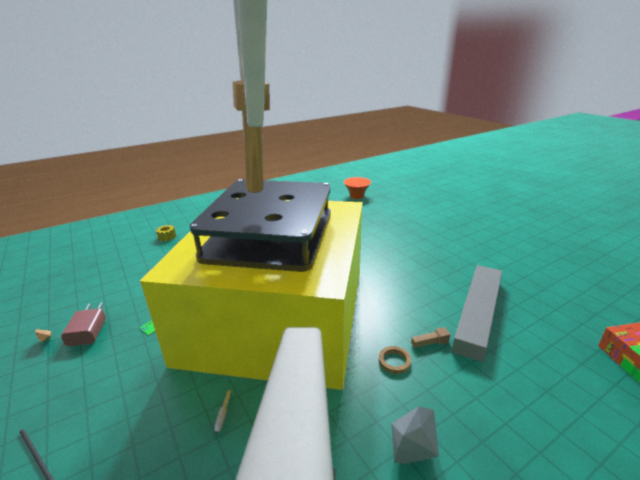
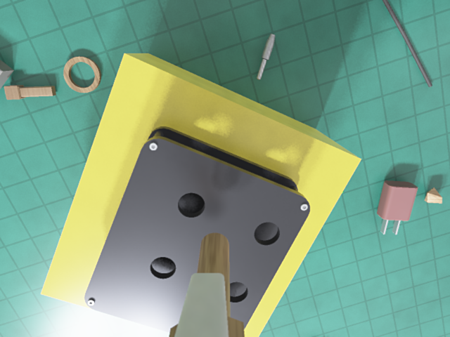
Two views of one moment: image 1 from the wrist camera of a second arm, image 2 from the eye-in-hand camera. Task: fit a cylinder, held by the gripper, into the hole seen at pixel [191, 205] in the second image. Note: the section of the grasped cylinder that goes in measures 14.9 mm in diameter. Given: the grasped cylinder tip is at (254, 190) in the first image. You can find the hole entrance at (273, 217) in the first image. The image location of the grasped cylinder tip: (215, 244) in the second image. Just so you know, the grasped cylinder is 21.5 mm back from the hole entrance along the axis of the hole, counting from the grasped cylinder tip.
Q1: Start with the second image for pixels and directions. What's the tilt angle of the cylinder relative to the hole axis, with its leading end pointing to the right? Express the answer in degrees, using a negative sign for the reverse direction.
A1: +3.9
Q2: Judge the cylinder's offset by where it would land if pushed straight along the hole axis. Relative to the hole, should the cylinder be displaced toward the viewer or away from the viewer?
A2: Toward the viewer
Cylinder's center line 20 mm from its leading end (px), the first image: (253, 167)
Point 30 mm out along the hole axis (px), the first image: (270, 184)
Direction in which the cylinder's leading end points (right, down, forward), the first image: [-0.05, 0.88, 0.48]
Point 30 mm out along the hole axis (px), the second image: (189, 230)
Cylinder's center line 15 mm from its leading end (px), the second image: (214, 259)
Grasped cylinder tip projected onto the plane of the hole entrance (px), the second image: (213, 225)
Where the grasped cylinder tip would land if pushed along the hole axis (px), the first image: (257, 213)
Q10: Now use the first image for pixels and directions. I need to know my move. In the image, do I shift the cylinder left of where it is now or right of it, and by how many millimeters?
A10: Right of it, 14 mm
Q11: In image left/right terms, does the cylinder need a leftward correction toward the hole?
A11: No
